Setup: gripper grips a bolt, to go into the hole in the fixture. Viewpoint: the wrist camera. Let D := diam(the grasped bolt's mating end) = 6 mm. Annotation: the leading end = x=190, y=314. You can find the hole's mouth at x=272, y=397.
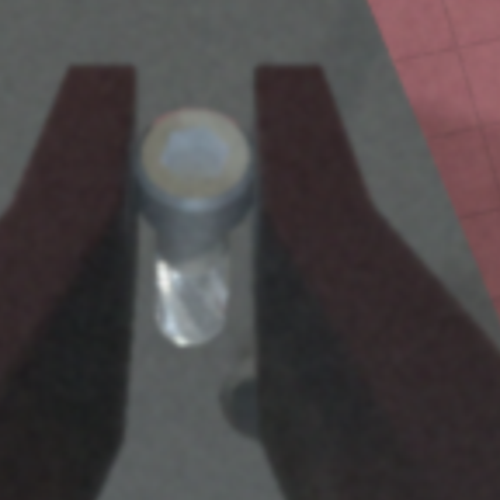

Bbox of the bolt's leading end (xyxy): [156, 284, 224, 345]
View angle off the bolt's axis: 30°
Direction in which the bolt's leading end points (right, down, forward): [-0.04, 0.67, 0.74]
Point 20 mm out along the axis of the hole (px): x=278, y=245
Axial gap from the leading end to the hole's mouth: 6.4 mm
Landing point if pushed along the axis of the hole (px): x=191, y=361

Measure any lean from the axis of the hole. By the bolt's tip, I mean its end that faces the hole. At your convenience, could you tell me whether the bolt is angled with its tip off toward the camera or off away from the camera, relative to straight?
Away

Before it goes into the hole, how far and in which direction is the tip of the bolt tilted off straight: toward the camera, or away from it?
7° away from the camera

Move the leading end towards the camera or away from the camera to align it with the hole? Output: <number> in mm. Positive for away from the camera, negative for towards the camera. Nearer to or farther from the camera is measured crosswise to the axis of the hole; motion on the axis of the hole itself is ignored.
-3.7

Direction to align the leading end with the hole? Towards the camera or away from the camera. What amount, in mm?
Towards, 3.7 mm

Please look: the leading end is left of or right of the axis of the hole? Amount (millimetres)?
Left, 7.0 mm

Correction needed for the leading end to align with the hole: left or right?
Right
